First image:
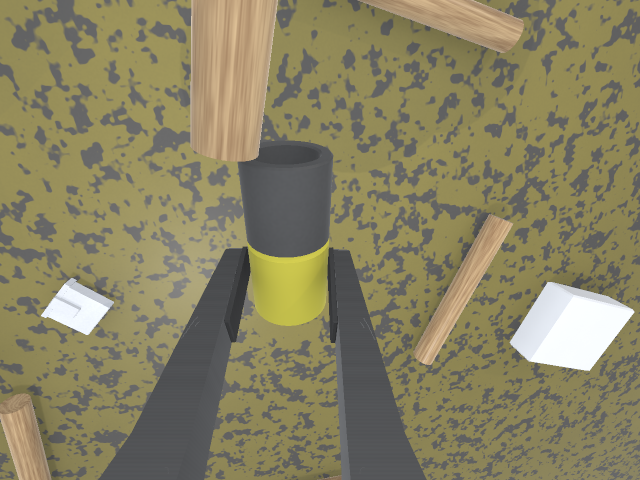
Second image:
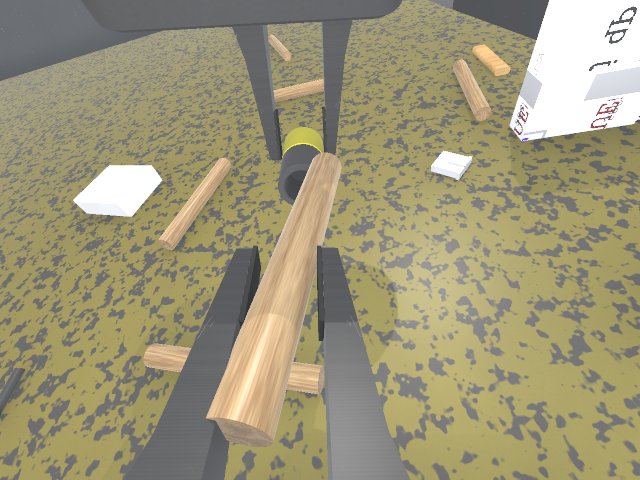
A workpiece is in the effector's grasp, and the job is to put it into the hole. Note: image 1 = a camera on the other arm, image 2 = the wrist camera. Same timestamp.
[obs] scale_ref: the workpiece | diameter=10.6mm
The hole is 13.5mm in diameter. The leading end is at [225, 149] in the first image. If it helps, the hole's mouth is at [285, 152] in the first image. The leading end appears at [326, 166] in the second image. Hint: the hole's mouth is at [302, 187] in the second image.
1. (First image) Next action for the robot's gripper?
Swing the workpiece's rear end 11.6° left, pivoting on its leading end. Shift the workpiece 10.4 mm right and 7.6 mm away from the camera. Then slide it straight in.
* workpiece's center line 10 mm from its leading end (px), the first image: [230, 82]
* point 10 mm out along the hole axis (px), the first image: [283, 96]
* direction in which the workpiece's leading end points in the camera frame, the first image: [-0.22, 0.83, 0.51]
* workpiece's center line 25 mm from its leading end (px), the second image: [312, 207]
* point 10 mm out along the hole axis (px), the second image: [302, 201]
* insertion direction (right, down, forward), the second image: [-0.02, -0.63, 0.78]
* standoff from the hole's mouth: 3.1 mm
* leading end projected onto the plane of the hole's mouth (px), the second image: [325, 162]
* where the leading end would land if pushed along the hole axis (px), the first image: [228, 167]
